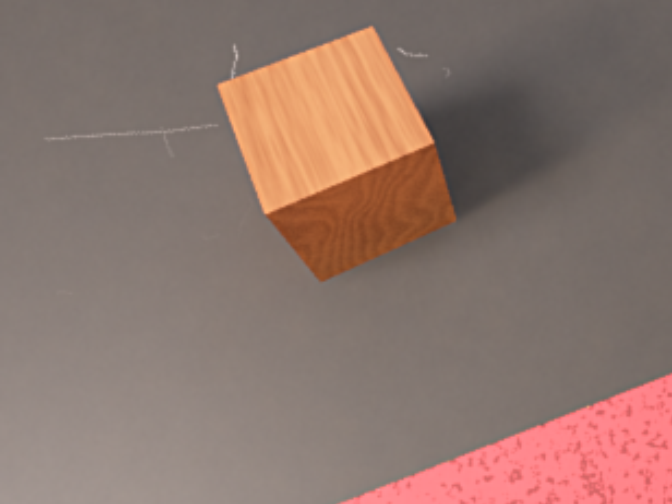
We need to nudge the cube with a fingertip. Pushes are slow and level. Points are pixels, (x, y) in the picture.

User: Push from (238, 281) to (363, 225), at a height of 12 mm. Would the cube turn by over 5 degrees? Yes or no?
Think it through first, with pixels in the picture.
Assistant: In the picture, it goes mostly right.
The center of mass is at (345, 158). Projected to the push's height, it's at (355, 176).
The push's line passes below the center of mass.
Pushing right, below the center of mass, turns it counterclockwise.
Answer: Yes
